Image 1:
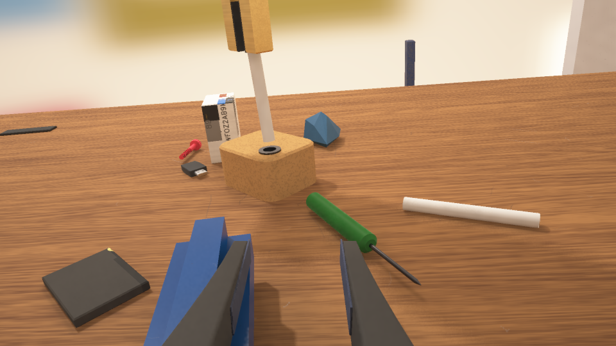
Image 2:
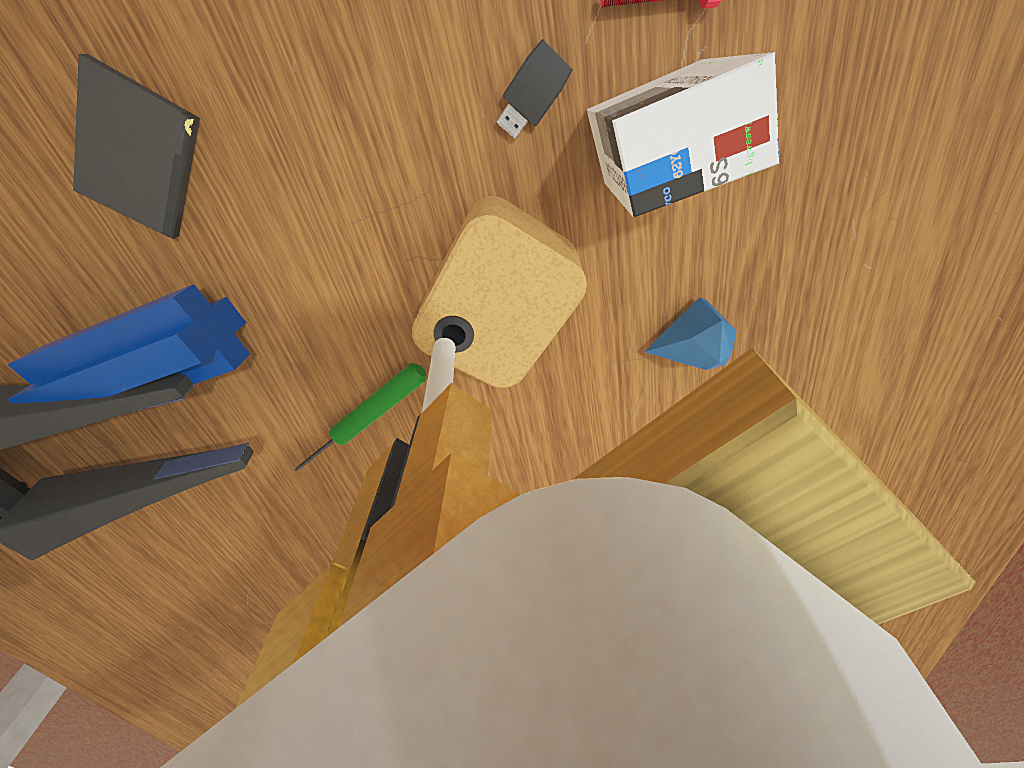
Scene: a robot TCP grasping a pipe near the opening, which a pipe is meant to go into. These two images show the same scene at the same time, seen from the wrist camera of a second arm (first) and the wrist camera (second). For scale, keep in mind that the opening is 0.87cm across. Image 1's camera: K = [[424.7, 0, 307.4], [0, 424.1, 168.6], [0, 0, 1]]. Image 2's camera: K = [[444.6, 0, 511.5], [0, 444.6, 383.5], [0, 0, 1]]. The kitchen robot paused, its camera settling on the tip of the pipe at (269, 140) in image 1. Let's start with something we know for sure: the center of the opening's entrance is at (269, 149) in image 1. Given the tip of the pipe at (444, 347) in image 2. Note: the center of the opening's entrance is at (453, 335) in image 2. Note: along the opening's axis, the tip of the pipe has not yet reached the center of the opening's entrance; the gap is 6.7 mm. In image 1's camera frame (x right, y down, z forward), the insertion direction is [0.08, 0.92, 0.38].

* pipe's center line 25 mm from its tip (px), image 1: (262, 101)
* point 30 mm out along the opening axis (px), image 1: (264, 103)
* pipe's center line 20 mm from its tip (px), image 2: (441, 375)
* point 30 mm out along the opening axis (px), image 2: (442, 382)
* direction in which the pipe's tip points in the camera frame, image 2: [-0.08, -0.49, 0.87]
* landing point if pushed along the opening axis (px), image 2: (446, 338)
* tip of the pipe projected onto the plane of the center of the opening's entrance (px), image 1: (270, 150)

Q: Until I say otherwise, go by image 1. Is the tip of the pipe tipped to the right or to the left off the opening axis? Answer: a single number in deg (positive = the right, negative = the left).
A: 3

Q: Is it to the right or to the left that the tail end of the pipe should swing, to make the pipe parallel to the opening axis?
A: right

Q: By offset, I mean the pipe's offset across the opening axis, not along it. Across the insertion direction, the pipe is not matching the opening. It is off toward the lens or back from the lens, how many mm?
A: Toward the lens, 2.9 mm.

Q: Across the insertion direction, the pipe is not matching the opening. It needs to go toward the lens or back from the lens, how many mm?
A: Back from the lens, 2.9 mm.

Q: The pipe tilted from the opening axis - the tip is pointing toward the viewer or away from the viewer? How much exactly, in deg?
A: 6° toward

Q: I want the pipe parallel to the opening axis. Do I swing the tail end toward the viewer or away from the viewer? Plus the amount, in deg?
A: 6° toward
